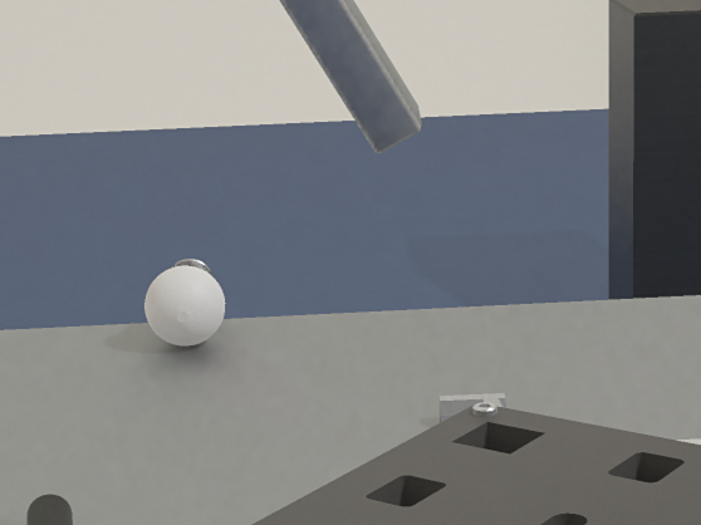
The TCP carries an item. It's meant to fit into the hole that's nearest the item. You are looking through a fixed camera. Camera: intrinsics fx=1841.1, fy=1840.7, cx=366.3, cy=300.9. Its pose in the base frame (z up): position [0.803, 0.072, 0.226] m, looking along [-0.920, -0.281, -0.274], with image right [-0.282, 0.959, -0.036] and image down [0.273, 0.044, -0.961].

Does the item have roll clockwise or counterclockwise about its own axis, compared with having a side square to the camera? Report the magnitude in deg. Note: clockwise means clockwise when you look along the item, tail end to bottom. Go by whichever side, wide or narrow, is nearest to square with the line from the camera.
Clockwise, 8°
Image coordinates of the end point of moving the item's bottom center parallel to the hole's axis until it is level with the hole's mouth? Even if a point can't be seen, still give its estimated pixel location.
(410, 490)
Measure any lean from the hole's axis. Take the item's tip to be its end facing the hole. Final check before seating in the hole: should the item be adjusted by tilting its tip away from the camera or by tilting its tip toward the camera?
It should be adjusted by tilting its tip 10° toward the camera.
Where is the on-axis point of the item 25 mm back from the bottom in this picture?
(331, 22)
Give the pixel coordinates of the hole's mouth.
(406, 490)
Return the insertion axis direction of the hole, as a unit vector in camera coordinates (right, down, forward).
[0.04, 0.96, 0.27]
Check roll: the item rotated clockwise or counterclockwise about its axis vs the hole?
Counterclockwise
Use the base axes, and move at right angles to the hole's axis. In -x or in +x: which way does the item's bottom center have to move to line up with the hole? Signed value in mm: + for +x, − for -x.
0
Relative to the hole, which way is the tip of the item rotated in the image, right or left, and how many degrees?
Right, 29 degrees
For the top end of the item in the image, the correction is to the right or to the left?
right
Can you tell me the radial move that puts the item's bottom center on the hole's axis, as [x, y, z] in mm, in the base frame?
[0.2, -0.8, 0.0]
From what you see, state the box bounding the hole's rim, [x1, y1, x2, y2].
[362, 474, 449, 508]
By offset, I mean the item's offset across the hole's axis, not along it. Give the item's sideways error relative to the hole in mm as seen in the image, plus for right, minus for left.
+1 mm
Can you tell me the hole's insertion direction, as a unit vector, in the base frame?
[0.00, 0.00, -1.00]
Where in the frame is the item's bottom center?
(398, 131)
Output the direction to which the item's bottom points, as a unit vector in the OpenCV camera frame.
[0.51, 0.78, 0.37]
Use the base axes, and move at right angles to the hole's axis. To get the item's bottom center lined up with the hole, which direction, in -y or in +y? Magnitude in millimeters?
-y, 1 mm
